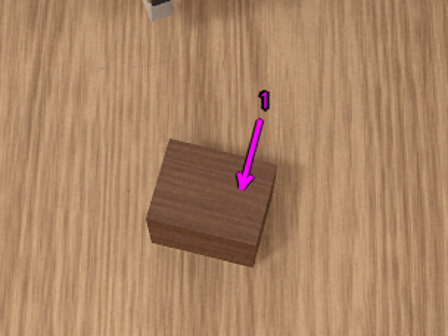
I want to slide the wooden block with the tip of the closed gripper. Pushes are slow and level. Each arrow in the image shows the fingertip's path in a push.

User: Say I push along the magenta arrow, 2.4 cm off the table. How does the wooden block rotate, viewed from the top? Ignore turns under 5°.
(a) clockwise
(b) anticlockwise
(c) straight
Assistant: a
